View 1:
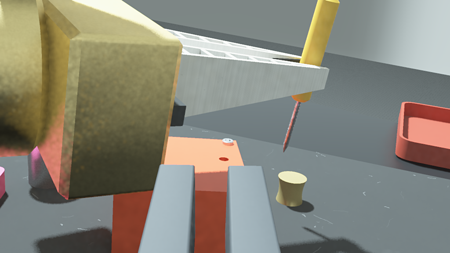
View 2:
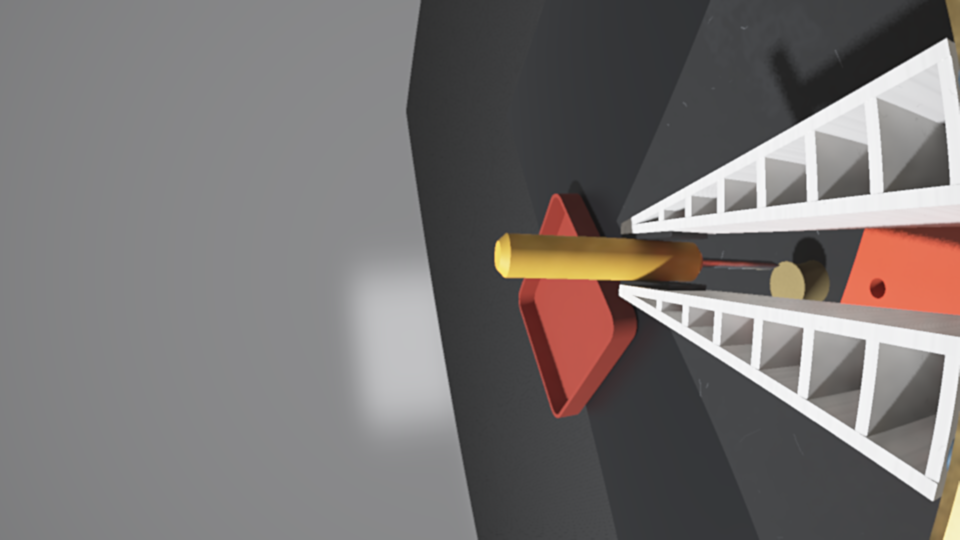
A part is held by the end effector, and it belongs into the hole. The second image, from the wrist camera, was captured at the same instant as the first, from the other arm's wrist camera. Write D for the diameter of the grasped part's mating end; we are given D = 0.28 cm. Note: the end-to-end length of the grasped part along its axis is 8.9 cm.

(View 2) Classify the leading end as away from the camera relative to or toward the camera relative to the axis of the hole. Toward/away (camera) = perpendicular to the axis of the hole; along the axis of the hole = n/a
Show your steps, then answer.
View 2: leading end at (779, 265), hole at (877, 288)
View 1: leading end at (283, 152), hole at (223, 159)
Let g be the gap along the axis, d the offset away from view 2's camera, and s the offset downward in view 2
s ≈ -10.3 mm
In view 2 it looks 29.9 mm out along the axis: 0.55 g + 0.84 d + 0.05 s = 29.9
In view 1 it looks 7.4 mm out along the axis: 0.93 g + 0.25 d + 0.29 s = 7.4
Solving: g = 1.7 mm, d = 35.1 mm
=> Away
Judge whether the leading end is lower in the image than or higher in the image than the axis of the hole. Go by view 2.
Higher
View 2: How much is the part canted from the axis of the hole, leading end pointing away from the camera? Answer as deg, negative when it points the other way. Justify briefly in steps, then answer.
Leading end at (779, 265)
50 mm back along its center line: (640, 259)
If it were straight, that would be at (649, 279)
The difference has a component of 8.1 px away from the camera
At about 2.0 px/mm, that's 8.1 / 2.0 = 4.0 mm
Its tail end leans asin(4.0 / 50) = 5° that way, so its leading end points toward the camera
=> -5
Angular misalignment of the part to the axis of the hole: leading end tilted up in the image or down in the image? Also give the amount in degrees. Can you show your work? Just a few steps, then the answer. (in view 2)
Leading end at (779, 265)
50 mm back along its center line: (640, 259)
If it were straight, that would be at (649, 279)
The difference has a component of 21.0 px up in the image
At about 3.77 px/mm, that's 21.0 / 3.77 = 5.6 mm
Its tail end leans asin(5.6 / 50) = 6° that way, so its leading end points down in the image
=> Down, 6 degrees
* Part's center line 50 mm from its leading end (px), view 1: (308, 69)
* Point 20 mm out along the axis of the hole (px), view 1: (227, 124)
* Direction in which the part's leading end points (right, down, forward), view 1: [-0.23, 0.91, 0.35]
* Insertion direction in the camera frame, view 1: [-0.10, 0.94, 0.32]
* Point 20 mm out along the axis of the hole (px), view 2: (835, 296)
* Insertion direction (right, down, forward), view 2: [0.96, -0.08, 0.26]
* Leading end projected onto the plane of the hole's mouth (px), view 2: (783, 265)
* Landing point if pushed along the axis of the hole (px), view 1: (283, 155)
